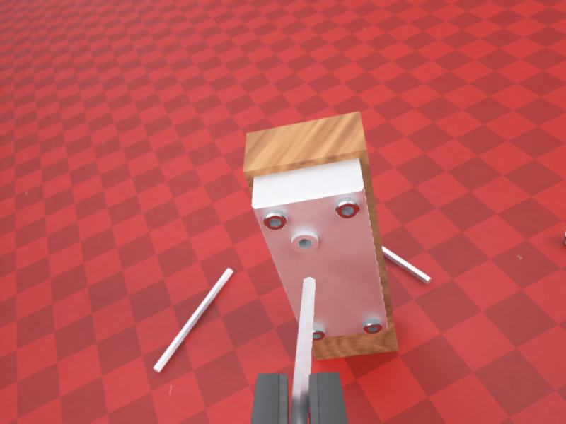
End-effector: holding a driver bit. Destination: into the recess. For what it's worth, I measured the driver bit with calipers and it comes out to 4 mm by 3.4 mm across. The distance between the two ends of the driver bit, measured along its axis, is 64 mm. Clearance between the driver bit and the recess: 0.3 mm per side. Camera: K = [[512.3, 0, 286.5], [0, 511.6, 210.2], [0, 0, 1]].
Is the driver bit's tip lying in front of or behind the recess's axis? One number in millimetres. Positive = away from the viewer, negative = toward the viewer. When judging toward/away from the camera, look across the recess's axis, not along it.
5.9

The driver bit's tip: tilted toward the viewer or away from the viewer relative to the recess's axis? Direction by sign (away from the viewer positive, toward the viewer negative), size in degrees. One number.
24

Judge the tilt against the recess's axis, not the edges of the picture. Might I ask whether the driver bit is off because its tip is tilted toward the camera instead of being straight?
No

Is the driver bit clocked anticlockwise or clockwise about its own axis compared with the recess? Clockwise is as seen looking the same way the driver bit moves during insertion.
clockwise

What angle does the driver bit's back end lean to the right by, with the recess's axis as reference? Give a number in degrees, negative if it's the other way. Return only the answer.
-3

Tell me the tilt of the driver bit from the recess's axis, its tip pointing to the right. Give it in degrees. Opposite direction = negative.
3

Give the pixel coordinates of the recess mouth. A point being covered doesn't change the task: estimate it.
(305, 243)

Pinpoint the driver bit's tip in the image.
(309, 282)

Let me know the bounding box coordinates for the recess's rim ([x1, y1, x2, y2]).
[297, 238, 312, 248]

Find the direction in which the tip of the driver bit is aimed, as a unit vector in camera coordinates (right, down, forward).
[0.08, -0.35, 0.93]

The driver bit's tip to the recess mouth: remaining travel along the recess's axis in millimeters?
9.9 mm

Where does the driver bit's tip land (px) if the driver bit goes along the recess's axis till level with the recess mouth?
(308, 256)

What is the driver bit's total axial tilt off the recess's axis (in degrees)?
24°
